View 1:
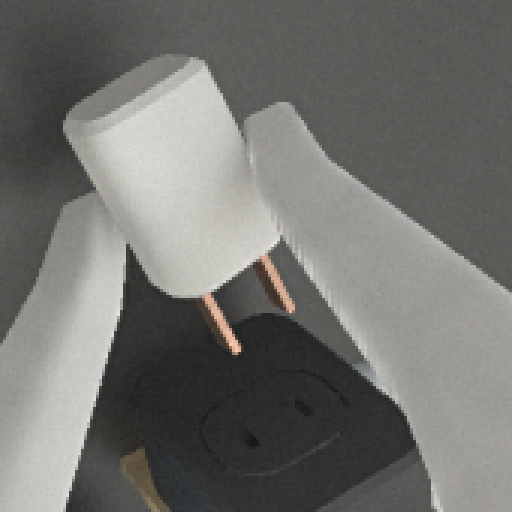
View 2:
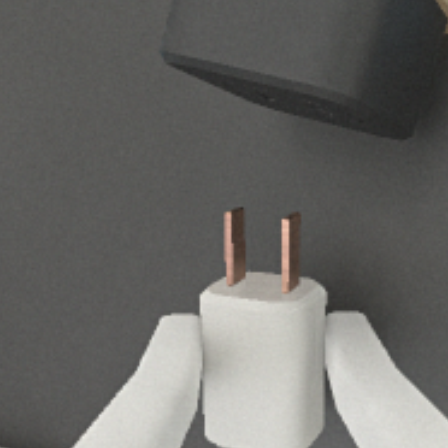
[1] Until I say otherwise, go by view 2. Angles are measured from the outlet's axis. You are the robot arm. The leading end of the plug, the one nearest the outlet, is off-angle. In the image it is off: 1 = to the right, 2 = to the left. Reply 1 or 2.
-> 2
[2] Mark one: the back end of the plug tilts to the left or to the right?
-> right
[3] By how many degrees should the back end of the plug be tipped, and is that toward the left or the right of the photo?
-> 16°, toward the left.
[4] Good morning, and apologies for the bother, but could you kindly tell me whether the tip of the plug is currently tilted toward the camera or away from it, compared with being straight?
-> Toward
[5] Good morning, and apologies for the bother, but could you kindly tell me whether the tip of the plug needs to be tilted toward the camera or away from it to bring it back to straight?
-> Away
